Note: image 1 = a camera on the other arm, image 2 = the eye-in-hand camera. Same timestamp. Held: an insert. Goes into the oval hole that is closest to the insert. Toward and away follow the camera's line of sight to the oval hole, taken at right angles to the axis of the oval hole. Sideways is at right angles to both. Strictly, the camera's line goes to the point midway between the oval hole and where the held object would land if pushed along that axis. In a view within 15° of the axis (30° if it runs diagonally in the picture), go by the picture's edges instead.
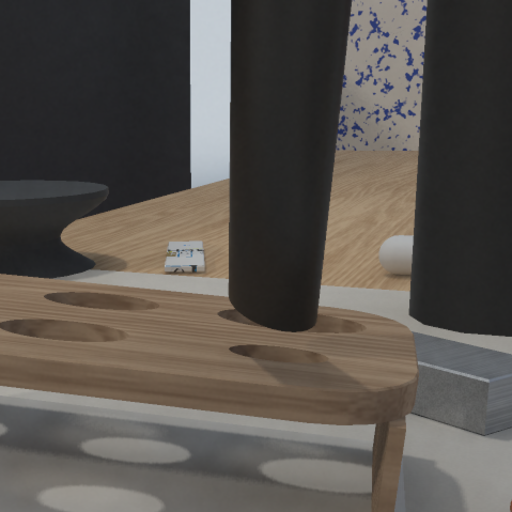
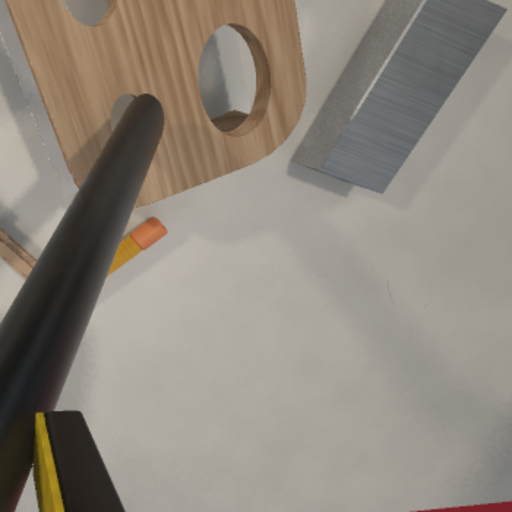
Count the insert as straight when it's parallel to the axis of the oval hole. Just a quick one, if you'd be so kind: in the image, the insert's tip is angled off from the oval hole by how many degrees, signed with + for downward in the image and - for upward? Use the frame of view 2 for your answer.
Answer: -26°
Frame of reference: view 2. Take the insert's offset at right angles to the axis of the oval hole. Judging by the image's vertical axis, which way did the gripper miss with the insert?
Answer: Up
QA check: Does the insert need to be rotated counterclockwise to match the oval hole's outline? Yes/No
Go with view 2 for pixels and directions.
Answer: Yes
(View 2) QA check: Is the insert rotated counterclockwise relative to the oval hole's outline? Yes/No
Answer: No
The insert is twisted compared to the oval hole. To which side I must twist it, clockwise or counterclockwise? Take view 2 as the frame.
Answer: Counterclockwise
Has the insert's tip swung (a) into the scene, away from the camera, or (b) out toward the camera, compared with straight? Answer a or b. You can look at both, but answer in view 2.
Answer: a
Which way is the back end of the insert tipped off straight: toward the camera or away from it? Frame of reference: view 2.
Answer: The back end is tipped toward the camera.
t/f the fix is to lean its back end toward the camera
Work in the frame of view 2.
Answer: false
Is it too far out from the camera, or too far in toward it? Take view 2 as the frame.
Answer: Too far in toward the camera, 2 mm.
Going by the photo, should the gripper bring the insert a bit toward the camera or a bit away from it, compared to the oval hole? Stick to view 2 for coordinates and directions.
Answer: A bit away from the camera, 2 mm.
